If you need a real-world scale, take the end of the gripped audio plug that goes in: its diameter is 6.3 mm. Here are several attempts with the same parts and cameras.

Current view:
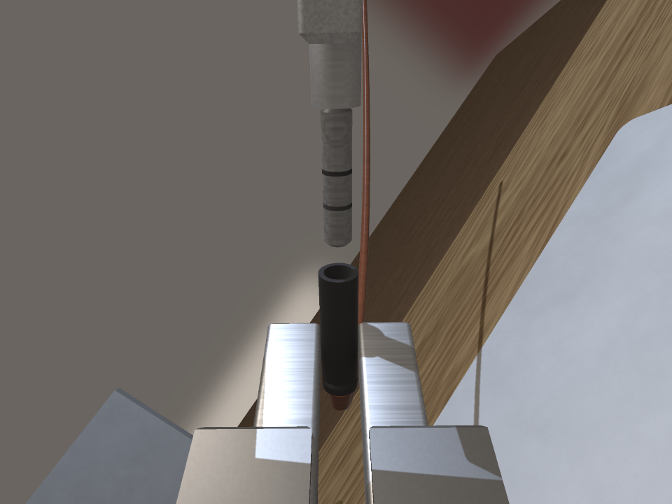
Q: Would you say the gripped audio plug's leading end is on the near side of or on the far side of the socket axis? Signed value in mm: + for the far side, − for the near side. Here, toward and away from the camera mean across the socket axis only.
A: 0
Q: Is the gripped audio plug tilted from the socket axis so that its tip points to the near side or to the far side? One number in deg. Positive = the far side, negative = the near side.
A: 0
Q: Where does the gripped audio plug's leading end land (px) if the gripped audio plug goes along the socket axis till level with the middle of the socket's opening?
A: (338, 272)
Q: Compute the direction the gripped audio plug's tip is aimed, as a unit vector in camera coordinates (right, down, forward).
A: [0.02, 0.89, 0.45]

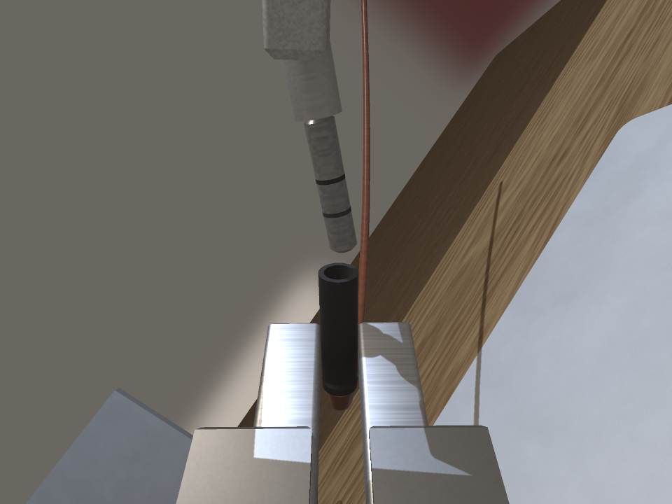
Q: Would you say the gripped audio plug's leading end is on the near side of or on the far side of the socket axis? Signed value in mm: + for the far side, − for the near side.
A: 0
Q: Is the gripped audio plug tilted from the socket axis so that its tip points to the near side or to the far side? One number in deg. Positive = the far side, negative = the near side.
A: 0
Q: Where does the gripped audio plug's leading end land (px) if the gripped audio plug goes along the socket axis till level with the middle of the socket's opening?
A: (344, 271)
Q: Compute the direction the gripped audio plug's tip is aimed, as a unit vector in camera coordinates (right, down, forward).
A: [0.19, 0.88, 0.44]

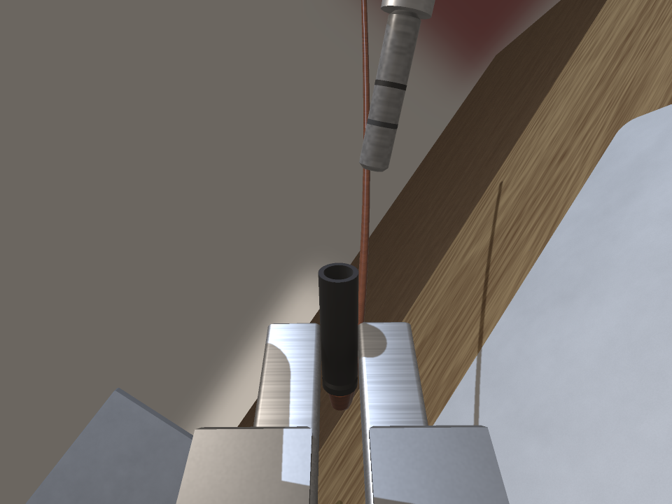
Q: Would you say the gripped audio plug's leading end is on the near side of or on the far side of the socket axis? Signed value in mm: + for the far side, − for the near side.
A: 2
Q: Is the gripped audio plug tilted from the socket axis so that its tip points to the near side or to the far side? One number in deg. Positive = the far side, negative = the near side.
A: -7
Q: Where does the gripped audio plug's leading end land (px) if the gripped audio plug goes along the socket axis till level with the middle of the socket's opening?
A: (370, 269)
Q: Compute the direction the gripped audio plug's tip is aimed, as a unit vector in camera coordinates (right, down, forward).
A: [-0.18, 0.92, 0.34]

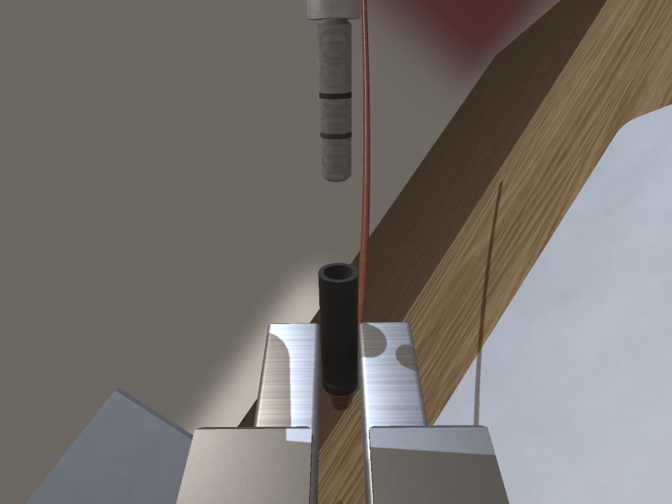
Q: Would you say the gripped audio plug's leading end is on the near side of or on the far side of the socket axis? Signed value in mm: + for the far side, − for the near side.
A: 0
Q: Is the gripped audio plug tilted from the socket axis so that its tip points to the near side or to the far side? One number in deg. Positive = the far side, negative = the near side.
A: -1
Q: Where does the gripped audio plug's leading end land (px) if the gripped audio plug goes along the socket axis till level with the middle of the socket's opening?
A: (337, 271)
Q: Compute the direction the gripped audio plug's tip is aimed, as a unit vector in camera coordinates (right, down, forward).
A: [0.02, 0.89, 0.45]

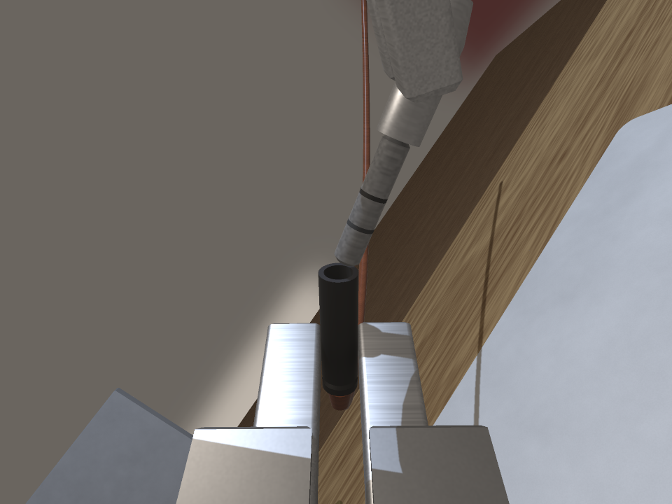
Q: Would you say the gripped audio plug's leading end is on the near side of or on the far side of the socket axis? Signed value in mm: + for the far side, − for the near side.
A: 0
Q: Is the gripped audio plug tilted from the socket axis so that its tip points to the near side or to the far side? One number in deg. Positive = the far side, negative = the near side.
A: -4
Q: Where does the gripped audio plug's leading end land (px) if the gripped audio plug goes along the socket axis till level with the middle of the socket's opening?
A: (345, 272)
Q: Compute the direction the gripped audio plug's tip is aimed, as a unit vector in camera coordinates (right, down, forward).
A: [-0.35, 0.86, 0.38]

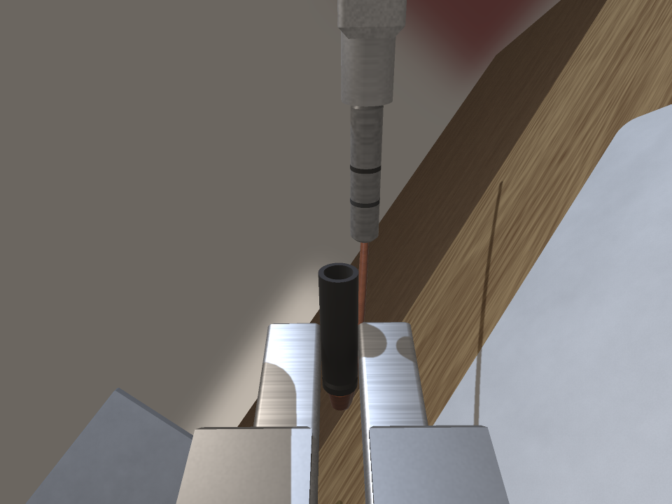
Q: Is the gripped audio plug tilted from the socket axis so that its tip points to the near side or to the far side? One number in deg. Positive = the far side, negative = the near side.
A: 5
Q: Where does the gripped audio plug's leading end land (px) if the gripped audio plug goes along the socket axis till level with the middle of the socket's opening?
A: (363, 272)
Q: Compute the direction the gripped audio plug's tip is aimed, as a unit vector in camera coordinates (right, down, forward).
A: [0.02, 0.85, 0.53]

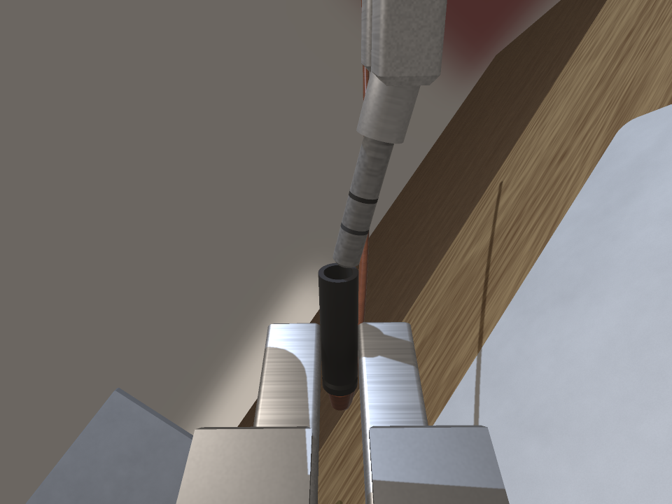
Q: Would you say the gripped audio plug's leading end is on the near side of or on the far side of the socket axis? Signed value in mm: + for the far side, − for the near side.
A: 0
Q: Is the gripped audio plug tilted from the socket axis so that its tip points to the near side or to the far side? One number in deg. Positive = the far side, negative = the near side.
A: 1
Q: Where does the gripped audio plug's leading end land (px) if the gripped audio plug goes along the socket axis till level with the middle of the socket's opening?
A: (345, 273)
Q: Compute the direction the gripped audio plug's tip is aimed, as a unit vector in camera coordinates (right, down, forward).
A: [-0.22, 0.86, 0.47]

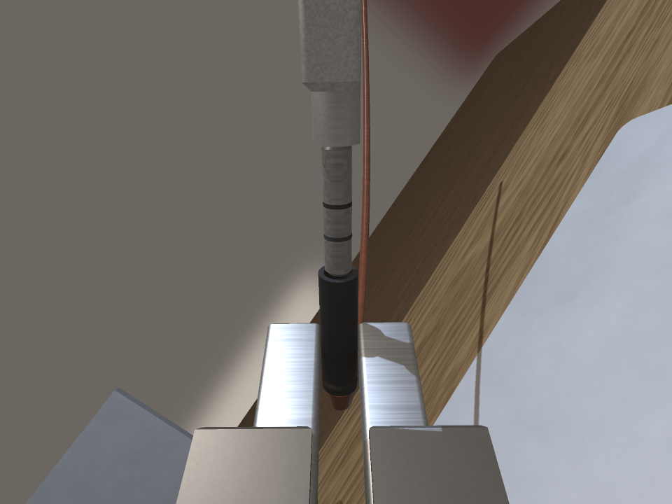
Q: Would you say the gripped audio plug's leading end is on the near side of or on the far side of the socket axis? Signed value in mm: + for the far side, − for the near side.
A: 0
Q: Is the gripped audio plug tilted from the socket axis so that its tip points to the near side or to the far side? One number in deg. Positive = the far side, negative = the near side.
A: -2
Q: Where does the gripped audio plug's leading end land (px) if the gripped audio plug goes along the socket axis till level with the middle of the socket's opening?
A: (338, 272)
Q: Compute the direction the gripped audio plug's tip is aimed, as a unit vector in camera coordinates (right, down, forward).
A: [0.02, 0.91, 0.42]
